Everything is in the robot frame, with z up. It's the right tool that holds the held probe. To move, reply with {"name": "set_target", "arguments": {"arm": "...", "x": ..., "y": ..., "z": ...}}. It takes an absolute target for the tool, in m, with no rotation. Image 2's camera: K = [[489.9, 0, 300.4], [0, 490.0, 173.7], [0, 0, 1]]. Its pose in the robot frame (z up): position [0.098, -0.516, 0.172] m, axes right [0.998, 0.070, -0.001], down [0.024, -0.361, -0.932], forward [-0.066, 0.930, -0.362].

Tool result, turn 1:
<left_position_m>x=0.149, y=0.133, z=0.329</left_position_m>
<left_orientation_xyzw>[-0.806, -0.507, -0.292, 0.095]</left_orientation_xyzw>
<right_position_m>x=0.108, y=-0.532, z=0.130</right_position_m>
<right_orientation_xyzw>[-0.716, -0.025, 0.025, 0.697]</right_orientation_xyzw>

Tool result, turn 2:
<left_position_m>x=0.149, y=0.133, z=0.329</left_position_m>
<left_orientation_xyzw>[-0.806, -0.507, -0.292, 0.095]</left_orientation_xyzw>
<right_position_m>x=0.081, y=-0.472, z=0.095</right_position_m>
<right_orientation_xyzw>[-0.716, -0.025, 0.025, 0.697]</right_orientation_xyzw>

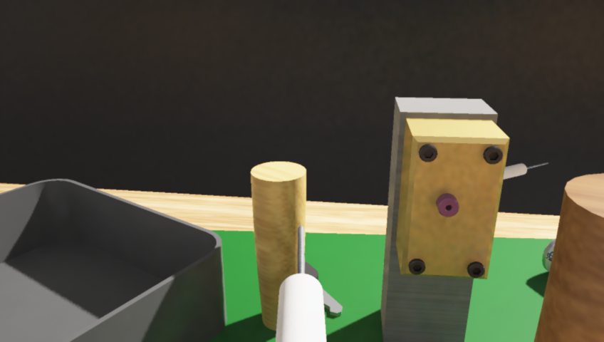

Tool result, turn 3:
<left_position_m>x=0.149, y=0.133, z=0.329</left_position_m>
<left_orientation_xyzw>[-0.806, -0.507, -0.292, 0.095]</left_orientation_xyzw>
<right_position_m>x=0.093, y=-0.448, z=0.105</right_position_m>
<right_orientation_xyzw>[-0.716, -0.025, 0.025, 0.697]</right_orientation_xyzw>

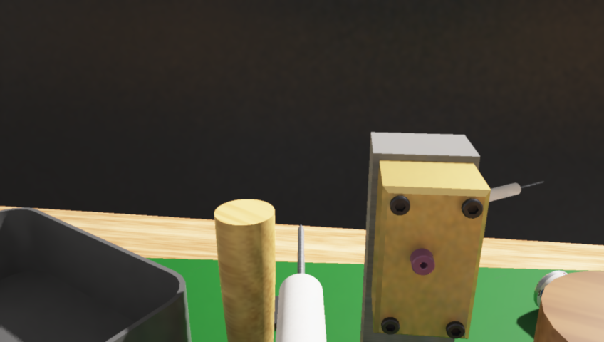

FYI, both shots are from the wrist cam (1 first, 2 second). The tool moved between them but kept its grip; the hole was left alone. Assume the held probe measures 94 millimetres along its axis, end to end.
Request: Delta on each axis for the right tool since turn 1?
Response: x=-0.015, y=0.084, z=-0.025

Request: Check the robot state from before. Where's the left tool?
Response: x=0.149, y=0.133, z=0.329

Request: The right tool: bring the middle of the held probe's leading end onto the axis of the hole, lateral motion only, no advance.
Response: {"name": "set_target", "arguments": {"arm": "right", "x": 0.132, "y": -0.449, "z": 0.089}}
